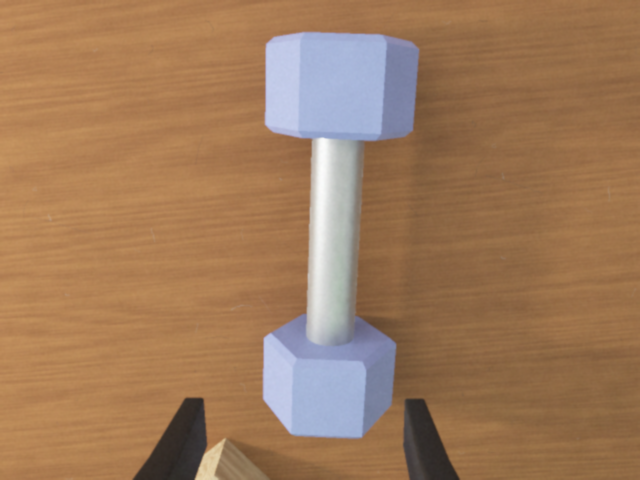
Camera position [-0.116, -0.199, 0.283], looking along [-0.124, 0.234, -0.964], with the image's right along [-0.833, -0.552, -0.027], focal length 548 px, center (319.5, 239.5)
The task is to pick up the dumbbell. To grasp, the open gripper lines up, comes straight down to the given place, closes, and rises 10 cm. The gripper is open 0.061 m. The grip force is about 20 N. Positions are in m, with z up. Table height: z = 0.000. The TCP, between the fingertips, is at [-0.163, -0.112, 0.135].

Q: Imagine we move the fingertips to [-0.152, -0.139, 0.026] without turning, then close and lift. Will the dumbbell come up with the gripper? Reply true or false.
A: true

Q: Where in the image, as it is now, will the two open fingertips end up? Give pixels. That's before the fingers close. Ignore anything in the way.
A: [265, 239] and [390, 238]

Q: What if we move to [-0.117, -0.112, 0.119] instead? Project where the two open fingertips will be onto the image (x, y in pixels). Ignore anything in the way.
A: [95, 322] and [280, 322]
